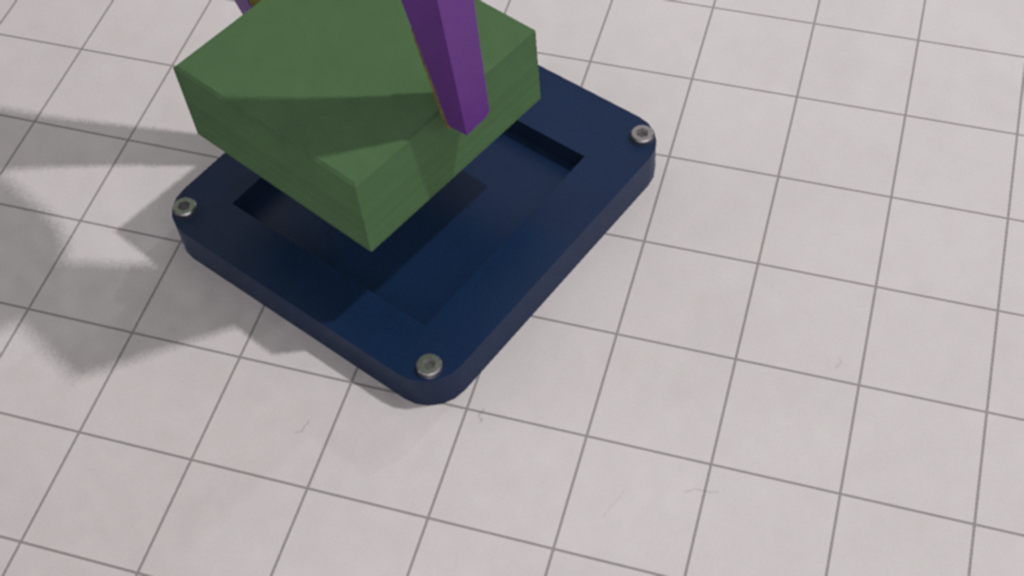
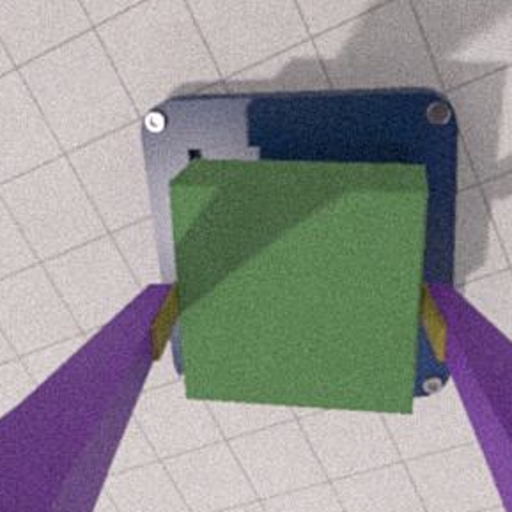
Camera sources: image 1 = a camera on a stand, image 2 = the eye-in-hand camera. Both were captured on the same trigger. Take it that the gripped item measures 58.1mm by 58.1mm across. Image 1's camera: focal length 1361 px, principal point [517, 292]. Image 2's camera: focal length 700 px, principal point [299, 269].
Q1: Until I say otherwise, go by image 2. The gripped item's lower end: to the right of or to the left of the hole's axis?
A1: right
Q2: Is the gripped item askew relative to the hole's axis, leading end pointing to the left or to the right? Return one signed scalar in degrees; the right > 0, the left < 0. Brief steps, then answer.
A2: Leading end at [307, 267]
20 mm back along its center line: [297, 299]
If it were straight, that would be at [296, 299]
The difference has a component of 1.5 px to the right
At about 4.14 px/mm, that's 1.5 / 4.14 = 0.4 mm
Its back end leans asin(0.4 / 20) = 1° that way, so its leading end points to the left
Final answer: -1
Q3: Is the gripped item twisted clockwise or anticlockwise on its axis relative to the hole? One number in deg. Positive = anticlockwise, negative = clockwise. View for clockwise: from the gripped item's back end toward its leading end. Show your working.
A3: Across its leading end, its midline runs from [203, 262] to [414, 272]
Matched to the hole, that would run from [204, 267] to [414, 267]
So it's rolled about 3° clockwise
Final answer: -3
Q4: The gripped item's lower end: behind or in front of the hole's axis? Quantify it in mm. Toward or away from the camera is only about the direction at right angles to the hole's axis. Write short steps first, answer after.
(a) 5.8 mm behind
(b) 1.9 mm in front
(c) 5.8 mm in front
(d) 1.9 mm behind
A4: Image 2: leading end at [307, 267], hole at [301, 250]
Image 1: leading end at [369, 118], hole at [409, 179]
Let g be the gap along the axis, d the offset away from image 2's camera, and s the offset to the right in image 2
s ≈ 3.3 mm
In image 2 it looks 3.7 mm out along the axis: 0.39 g + 0.92 d - 0.02 s = 3.7
In image 1 it looks 16.1 mm out along the axis: 0.65 g + 0.26 d + 0.72 s = 16.1
Solving: g = 23.5 mm, d = -5.8 mm
Final answer: c
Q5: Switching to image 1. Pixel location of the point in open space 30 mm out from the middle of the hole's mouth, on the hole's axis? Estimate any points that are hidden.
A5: [394, 97]
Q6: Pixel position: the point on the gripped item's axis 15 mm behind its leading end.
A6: [359, 73]
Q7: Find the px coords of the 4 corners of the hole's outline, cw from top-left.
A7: [231, 203], [395, 54], [584, 156], [425, 325]
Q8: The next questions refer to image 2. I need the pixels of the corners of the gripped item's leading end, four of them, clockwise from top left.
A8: [197, 160], [421, 166], [408, 365], [209, 353]
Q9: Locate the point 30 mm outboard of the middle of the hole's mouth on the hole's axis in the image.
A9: [284, 291]
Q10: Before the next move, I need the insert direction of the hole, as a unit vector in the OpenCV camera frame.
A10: [0.15, -0.39, 0.91]
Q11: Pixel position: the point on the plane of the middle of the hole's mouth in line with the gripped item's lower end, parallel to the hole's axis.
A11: [317, 237]
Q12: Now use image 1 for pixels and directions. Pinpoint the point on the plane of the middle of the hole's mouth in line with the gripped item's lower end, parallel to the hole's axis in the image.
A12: [382, 181]
